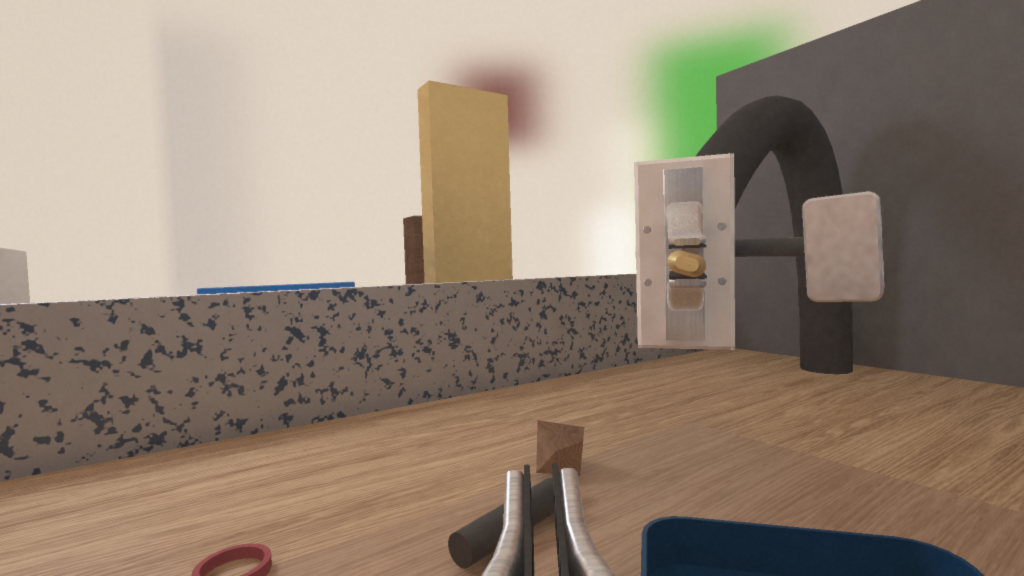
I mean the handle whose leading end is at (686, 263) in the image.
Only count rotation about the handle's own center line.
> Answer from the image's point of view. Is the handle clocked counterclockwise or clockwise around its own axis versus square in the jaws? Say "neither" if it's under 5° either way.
Clockwise
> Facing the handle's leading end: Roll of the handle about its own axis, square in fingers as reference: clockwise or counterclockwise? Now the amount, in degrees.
17.3° clockwise
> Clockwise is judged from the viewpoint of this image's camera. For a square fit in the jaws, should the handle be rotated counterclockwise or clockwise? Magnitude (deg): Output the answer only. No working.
17.3° counterclockwise
